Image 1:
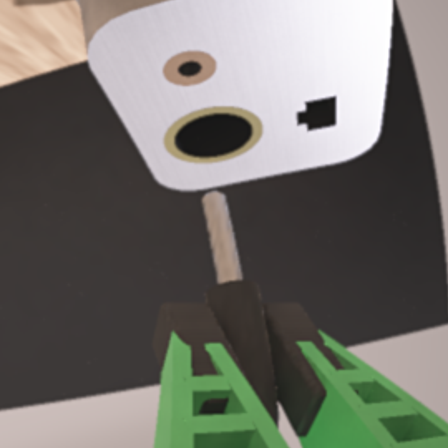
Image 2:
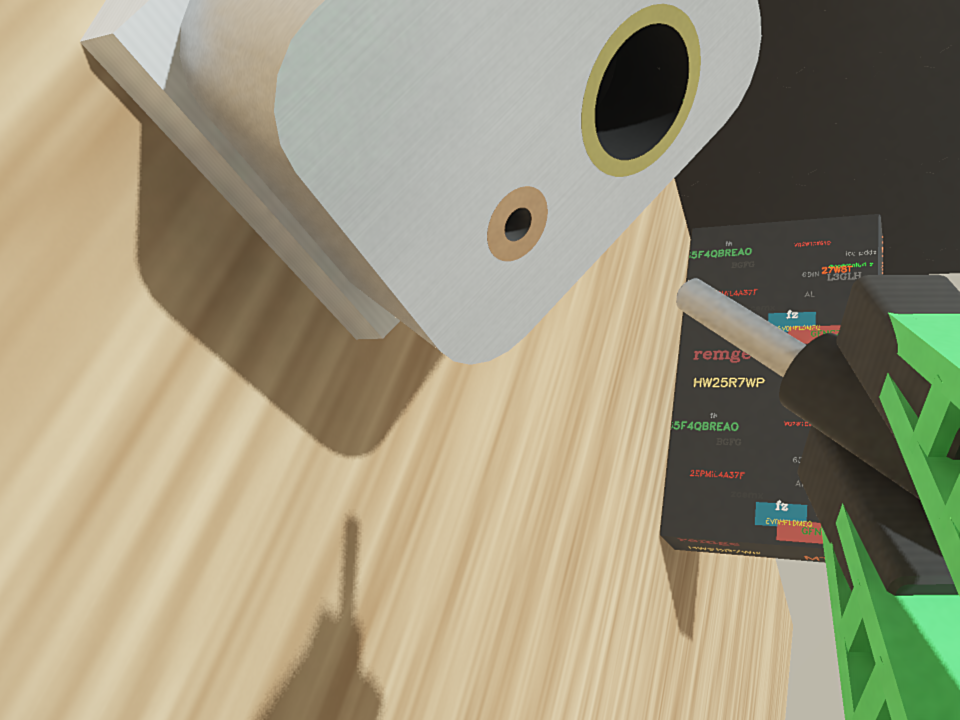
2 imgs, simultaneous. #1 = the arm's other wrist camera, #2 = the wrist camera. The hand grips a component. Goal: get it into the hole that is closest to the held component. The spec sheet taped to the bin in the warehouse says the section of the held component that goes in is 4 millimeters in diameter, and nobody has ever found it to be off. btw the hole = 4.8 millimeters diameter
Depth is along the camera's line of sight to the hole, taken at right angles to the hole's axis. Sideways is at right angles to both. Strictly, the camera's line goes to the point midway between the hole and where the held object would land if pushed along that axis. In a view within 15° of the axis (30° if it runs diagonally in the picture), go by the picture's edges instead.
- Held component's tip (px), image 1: (212, 196)
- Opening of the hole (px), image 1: (189, 68)
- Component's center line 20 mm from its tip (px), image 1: (234, 303)
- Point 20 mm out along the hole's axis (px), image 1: (210, 157)
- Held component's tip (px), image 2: (685, 291)
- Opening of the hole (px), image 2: (517, 224)
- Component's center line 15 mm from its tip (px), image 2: (787, 356)
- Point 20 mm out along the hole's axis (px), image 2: (628, 285)
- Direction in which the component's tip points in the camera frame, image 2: [-0.55, -0.50, 0.67]
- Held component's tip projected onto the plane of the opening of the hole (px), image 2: (537, 212)
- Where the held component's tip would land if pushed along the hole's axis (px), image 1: (188, 80)
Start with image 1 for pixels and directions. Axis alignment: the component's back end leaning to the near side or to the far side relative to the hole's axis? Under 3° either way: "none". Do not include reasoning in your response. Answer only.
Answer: Near side
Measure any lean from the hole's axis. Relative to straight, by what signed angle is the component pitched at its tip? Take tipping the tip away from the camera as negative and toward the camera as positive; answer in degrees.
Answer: -5.0°
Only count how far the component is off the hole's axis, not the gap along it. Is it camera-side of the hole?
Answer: No.
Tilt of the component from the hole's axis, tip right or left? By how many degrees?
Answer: Left, 1.9°
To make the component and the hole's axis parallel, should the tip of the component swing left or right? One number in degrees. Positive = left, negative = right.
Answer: -1.9
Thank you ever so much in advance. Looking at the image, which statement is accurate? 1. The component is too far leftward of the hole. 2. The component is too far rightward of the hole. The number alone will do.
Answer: 1
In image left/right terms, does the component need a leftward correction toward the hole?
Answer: No
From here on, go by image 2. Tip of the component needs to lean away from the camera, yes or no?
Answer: No
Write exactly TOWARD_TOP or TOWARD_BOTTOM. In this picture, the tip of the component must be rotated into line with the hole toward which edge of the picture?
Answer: TOWARD_BOTTOM
